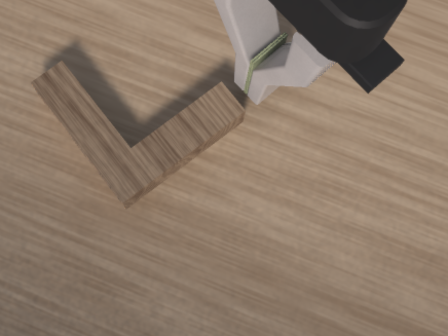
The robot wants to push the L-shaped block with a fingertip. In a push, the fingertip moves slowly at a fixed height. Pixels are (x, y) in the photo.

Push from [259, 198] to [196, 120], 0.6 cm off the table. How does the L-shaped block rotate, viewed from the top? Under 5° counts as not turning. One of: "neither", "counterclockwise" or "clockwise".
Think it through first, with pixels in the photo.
In the photo, it goes mostly up.
The center of mass is at [134, 135].
The push's line passes right of the center of mass.
Pushing up, right of the center of mass, turns it counterclockwise.
Answer: counterclockwise
